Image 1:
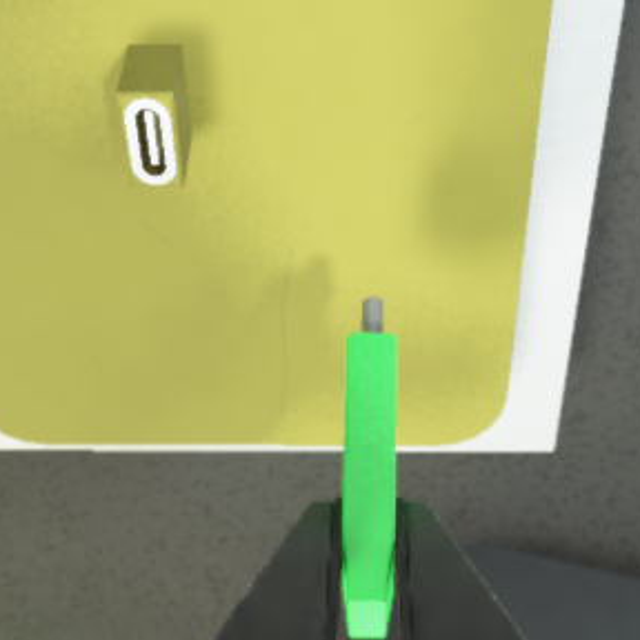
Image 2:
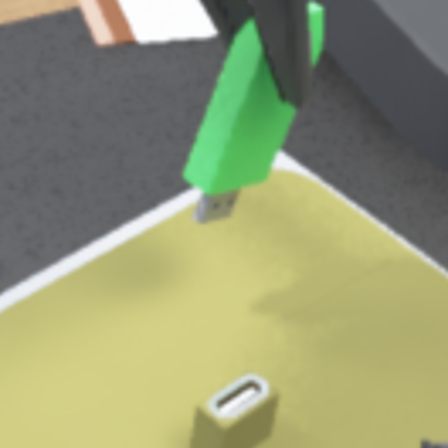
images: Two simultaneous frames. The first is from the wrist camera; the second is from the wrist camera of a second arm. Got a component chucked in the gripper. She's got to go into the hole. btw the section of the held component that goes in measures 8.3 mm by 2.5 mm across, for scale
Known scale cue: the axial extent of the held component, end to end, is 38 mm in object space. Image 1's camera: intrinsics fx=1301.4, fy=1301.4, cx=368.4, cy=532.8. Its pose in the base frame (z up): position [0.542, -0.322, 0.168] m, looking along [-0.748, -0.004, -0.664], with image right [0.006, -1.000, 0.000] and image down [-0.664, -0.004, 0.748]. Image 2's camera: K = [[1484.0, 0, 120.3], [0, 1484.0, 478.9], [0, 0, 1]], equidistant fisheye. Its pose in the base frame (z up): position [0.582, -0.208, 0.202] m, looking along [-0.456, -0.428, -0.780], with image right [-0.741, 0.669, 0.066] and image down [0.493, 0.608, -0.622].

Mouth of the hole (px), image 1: [150, 142]
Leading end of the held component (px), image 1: [372, 315]
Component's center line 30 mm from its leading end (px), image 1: [368, 550]
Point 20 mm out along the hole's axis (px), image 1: [128, 251]
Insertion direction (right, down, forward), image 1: [0.00, -0.75, 0.66]
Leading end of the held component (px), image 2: [211, 217]
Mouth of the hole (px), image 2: [239, 396]
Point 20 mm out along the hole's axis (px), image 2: [257, 301]
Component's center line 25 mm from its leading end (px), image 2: [264, 81]
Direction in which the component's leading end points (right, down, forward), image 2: [-0.29, 0.73, 0.62]
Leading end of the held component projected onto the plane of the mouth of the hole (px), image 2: [205, 258]
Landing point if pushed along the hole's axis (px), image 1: [372, 269]
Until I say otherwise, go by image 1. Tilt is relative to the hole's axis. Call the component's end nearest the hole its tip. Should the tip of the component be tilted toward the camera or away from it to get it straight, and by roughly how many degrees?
Away from the camera, 17°
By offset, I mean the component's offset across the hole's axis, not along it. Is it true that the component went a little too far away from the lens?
Yes
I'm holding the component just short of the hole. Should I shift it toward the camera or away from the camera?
I should shift it toward the camera.
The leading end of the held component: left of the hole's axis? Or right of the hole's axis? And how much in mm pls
Right, 27 mm
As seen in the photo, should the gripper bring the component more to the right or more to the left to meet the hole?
It should bring it more to the left.
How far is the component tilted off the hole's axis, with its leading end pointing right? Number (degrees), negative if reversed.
-1
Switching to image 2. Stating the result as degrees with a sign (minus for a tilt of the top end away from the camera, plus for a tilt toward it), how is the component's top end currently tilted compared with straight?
-13°
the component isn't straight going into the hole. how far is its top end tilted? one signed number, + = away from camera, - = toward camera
+13°
